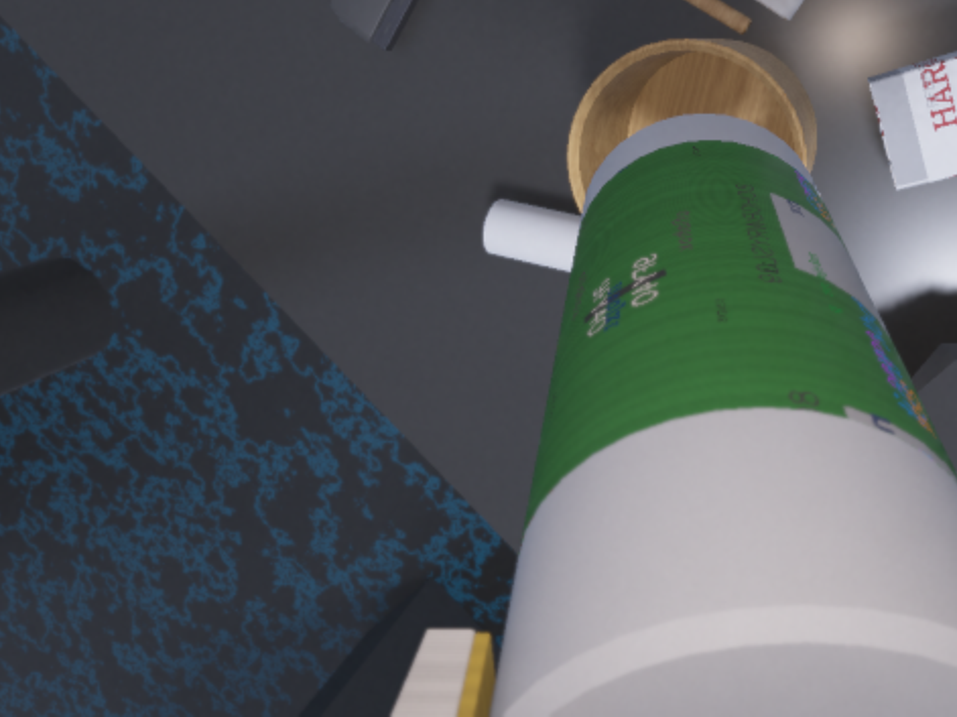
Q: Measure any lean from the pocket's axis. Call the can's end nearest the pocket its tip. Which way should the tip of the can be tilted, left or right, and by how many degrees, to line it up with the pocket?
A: Right, 15 degrees

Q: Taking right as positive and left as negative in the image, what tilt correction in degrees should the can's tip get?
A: 15°

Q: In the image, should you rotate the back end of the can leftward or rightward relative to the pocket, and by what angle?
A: Leftward, 15°

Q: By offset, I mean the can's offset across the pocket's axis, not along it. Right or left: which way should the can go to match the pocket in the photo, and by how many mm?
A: Left, 13.7 mm

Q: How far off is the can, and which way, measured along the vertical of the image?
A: 8.7 mm toward the bottom

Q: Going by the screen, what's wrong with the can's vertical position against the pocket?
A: It's low

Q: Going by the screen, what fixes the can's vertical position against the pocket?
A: Bring it higher

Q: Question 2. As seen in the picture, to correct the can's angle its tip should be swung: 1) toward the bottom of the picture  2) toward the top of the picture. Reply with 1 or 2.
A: 1

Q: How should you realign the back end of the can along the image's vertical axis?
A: Tilt it up

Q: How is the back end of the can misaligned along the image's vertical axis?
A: Tilted down
